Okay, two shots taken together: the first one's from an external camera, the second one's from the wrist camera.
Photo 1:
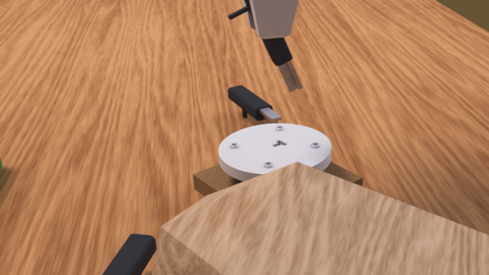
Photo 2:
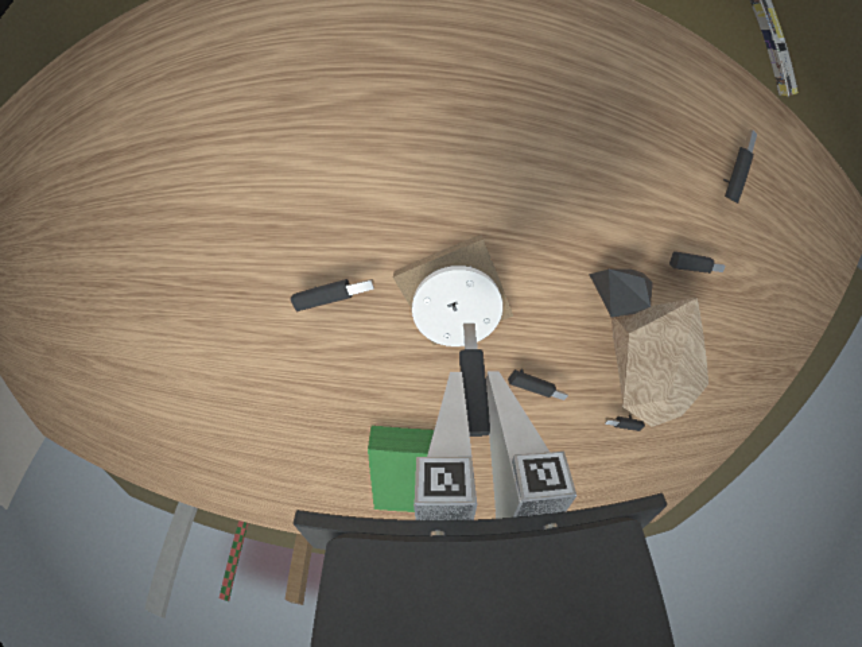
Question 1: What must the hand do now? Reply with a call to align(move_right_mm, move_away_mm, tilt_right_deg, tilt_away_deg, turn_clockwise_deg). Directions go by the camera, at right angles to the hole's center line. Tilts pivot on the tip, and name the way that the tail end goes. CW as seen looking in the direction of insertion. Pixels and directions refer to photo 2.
align(-6.7, 7.0, 2, -21, -25)
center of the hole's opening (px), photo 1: (278, 143)
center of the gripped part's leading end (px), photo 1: (295, 88)
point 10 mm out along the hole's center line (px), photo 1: (277, 125)
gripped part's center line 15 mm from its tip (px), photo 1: (283, 61)
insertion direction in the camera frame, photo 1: [0.06, 0.90, 0.44]
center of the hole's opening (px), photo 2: (454, 307)
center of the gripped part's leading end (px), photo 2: (468, 325)
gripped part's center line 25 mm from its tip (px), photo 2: (472, 368)
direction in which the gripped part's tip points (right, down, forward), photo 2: [-0.02, -0.84, 0.54]
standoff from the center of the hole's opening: 30.5 mm
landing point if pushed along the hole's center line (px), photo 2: (463, 296)
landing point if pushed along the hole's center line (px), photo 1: (297, 146)
